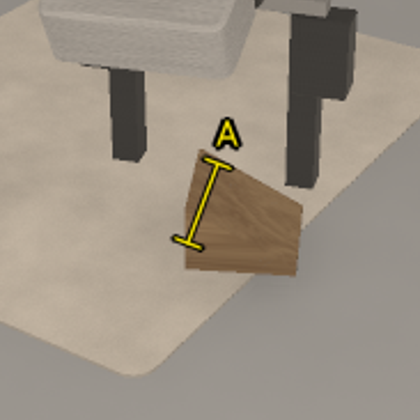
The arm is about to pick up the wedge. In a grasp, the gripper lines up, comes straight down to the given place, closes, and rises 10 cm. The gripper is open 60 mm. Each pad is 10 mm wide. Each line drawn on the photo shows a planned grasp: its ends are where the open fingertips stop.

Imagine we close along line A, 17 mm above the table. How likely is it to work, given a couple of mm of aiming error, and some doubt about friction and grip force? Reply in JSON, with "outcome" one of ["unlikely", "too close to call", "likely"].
{"outcome": "likely"}
